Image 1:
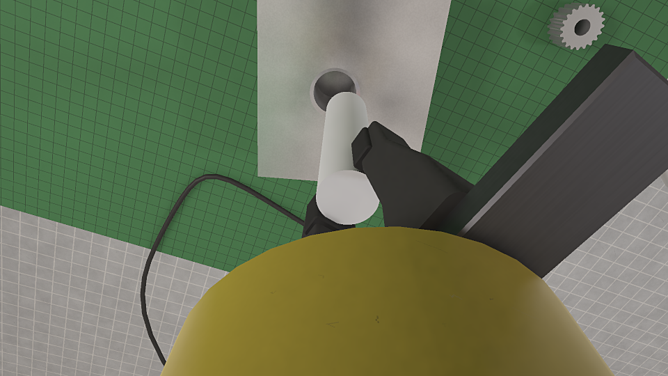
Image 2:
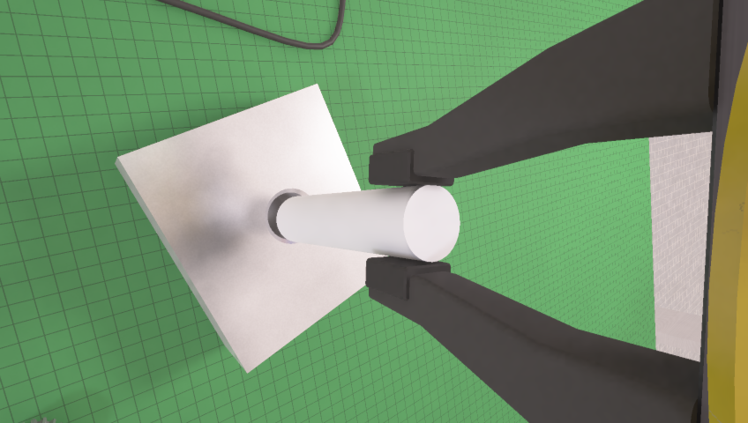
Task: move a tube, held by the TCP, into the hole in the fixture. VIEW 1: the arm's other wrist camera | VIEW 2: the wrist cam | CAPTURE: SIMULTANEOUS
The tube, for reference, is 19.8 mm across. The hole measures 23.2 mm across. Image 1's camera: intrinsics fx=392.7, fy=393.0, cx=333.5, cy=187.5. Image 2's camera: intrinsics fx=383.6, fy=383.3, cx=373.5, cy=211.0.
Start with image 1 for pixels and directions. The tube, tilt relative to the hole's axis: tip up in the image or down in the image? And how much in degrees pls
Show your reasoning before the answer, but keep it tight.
Tip at (346, 110)
50 mm back along its center line: (347, 153)
If it were straight, that would be at (350, 148)
The difference has a component of 4.6 px down in the image
At about 2.43 px/mm, that's 4.6 / 2.43 = 1.9 mm
Its back end leans asin(1.9 / 50) = 2° that way, so its tip points up in the image
Final answer: 2° up

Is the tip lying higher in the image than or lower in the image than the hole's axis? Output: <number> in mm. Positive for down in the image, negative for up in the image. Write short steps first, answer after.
Tip at (346, 110), hole at (334, 93)
Gap along the axis ≈ 20.7 mm
Pushed straight in, it lands at (345, 99)
Its miss has a component of 6.1 px down in the image
Scale that way ≈ 1.84 px/mm
Offset = 6.1 / 1.84 = 3.3 mm
Final answer: 3.3

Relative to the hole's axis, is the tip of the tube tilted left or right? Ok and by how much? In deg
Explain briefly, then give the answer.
Tip at (346, 110)
50 mm back along its center line: (347, 153)
If it were straight, that would be at (350, 148)
The difference has a component of 2.9 px left
At about 2.61 px/mm, that's 2.9 / 2.61 = 1.1 mm
Its back end leans asin(1.1 / 50) = 1° that way, so its tip points right
Final answer: 1° right

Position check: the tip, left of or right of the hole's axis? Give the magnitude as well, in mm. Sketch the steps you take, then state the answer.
Tip at (346, 110), hole at (334, 93)
Gap along the axis ≈ 20.7 mm
Pushed straight in, it lands at (345, 99)
Its miss has a component of 10.4 px right
Scale that way ≈ 1.85 px/mm
Offset = 10.4 / 1.85 = 5.6 mm
Final answer: 5.6 mm right
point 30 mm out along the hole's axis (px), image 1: (335, 109)
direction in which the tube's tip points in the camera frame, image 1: [0.02, -0.50, 0.87]
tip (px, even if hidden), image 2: (297, 219)
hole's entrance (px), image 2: (292, 216)
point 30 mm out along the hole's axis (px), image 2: (321, 219)
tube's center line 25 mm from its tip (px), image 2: (324, 219)
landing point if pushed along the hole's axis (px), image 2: (279, 216)
